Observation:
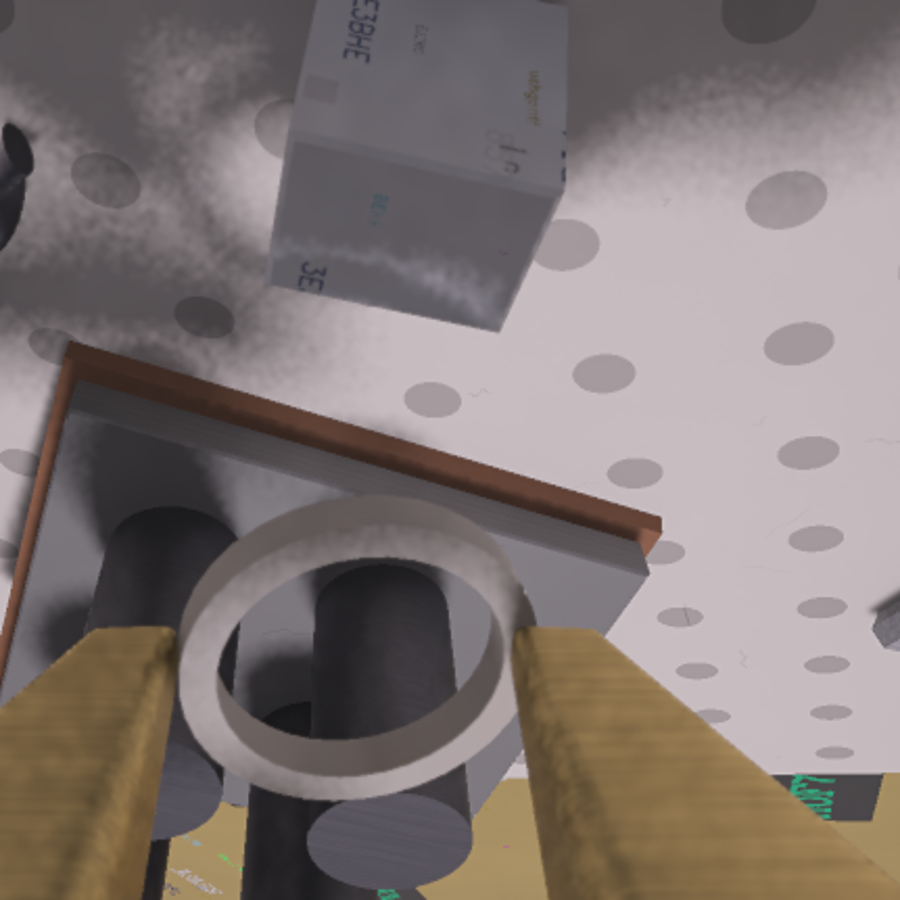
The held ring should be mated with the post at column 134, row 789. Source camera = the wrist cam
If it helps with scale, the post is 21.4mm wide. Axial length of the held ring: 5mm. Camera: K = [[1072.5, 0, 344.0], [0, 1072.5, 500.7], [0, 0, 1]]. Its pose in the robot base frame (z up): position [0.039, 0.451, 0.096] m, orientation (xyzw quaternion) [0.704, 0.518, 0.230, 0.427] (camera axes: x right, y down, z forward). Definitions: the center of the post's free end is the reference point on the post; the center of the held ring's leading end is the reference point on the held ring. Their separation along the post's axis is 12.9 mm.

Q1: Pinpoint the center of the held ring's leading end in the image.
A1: (354, 639)
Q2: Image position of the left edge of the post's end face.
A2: (45, 781)
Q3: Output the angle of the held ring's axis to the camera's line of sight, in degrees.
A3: 42°
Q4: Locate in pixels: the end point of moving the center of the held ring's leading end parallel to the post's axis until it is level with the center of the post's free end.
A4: (353, 546)
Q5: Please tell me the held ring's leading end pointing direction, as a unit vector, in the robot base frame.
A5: [0.29, -0.38, -0.88]
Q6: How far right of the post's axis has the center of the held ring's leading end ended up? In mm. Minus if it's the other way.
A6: 21.0
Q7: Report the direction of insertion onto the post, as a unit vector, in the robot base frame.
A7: [0.27, -0.22, -0.94]
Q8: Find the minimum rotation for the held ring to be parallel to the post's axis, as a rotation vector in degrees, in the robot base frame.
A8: [9, 2, 2]
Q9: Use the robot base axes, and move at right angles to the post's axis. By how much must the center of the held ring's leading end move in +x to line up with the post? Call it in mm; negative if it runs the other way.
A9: 25.5
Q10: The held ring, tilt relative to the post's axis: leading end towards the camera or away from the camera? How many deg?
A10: away, 6°
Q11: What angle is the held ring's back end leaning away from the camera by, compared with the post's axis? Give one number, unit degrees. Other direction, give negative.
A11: -6
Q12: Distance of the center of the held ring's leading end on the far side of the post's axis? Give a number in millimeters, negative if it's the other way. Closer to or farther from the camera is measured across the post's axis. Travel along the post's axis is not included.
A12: -42.5
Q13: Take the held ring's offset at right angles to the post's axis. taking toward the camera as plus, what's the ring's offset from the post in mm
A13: +42.5 mm
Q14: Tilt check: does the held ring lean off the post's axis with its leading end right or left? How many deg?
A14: left, 8°
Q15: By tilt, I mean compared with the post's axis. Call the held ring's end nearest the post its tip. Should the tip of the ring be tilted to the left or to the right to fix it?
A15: The tip should be tilted to the right.
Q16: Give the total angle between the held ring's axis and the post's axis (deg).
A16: 10°
